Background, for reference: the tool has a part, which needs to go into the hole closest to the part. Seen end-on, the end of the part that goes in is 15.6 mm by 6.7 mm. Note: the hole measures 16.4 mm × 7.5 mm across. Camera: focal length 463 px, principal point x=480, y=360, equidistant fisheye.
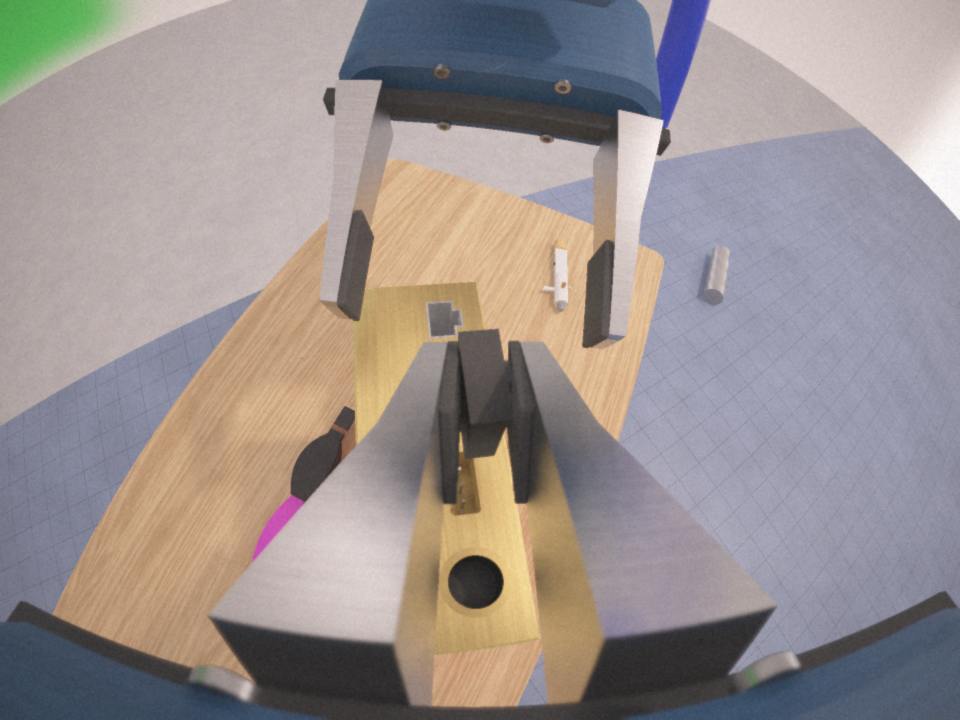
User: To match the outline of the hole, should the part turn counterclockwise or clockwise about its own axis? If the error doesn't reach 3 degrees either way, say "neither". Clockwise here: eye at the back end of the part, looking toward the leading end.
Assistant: neither

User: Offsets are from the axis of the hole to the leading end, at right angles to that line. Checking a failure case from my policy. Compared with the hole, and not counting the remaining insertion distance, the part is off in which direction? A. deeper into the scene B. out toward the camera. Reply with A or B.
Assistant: A

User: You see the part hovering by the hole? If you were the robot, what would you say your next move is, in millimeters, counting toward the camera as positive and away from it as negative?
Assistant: +7.9 mm

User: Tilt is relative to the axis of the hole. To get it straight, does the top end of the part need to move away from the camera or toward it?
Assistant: Away

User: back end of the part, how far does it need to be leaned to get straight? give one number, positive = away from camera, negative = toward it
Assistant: +3.9°

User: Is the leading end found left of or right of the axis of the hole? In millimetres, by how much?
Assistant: 0.2 mm right

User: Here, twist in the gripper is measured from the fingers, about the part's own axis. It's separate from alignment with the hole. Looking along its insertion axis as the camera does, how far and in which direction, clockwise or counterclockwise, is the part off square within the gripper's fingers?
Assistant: It's 7.5° counterclockwise off square in the fingers.

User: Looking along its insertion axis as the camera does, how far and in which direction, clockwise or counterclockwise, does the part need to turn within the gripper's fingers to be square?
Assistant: It needs to turn 7.5° clockwise in the fingers.
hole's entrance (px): x=462, y=482
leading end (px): x=475, y=423
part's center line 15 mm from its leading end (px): x=480, y=396
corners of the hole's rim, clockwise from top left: x=443, y=453, x=472, y=450, x=481, y=512, x=451, y=516
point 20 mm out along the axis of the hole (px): x=467, y=456
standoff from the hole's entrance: 19.5 mm
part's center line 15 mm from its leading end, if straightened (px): x=481, y=391
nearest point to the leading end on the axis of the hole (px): x=467, y=456
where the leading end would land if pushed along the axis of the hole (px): x=468, y=453
